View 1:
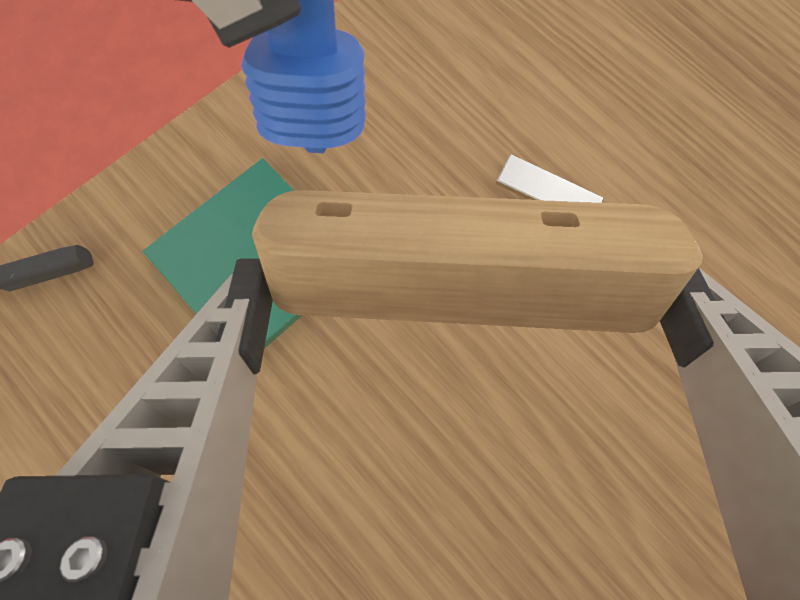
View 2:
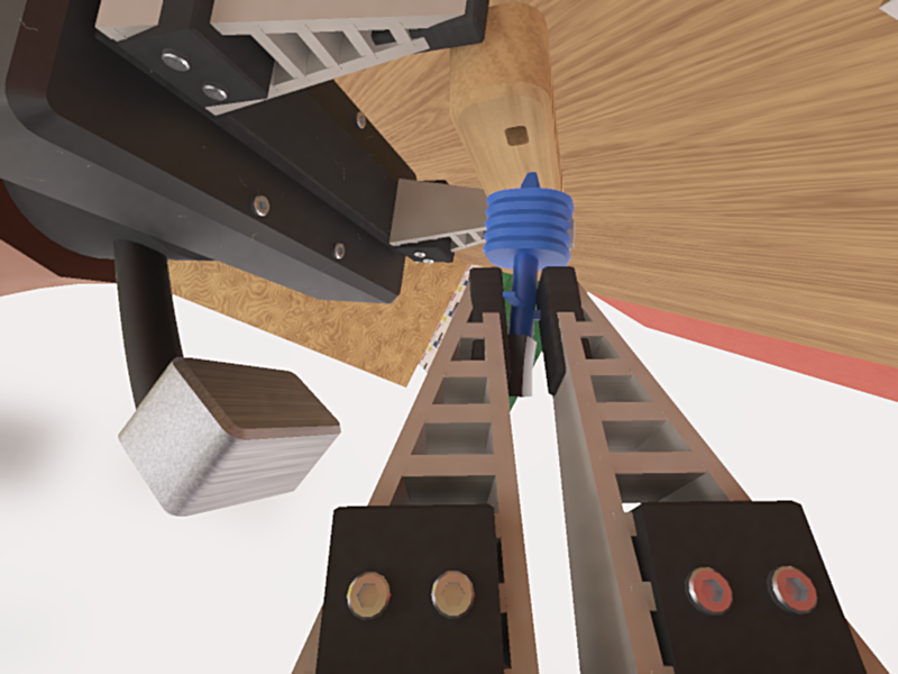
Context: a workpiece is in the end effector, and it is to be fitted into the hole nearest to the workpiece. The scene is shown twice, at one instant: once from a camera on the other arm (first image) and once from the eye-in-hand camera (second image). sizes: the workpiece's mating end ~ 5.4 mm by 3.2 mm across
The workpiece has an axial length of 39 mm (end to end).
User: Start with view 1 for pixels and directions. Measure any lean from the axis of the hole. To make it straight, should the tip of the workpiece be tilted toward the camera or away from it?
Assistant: The tip should be tilted 7.3° toward the camera.
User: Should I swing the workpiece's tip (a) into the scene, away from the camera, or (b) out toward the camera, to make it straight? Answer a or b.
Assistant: b
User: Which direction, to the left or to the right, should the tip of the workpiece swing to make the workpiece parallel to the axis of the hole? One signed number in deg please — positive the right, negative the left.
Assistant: 1.0
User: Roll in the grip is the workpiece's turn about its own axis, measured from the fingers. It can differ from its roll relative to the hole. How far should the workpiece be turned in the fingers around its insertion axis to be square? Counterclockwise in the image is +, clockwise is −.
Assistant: -18.2°
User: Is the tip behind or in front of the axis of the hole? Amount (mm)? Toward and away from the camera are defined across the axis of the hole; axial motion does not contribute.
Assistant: Behind, 3.2 mm
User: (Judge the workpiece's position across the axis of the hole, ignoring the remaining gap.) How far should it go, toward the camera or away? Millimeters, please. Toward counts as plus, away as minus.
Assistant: +3.2 mm
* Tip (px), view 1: (316, 149)
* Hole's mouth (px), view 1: (333, 209)
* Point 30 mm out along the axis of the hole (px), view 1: (306, 1)
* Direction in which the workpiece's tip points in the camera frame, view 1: [-0.05, 0.58, 0.81]
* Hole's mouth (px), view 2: (516, 136)
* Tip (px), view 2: (532, 175)
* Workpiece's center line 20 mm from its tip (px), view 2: (524, 287)
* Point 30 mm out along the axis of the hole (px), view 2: (523, 293)
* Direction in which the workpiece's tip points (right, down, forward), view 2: [0.09, -0.99, 0.09]
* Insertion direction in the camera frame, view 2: [-0.01, -0.99, 0.17]
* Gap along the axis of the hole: 9.4 mm
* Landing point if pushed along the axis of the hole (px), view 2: (530, 126)
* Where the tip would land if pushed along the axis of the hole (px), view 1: (323, 199)
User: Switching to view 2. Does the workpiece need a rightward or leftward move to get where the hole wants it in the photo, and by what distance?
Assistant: Leftward, 2.5 mm
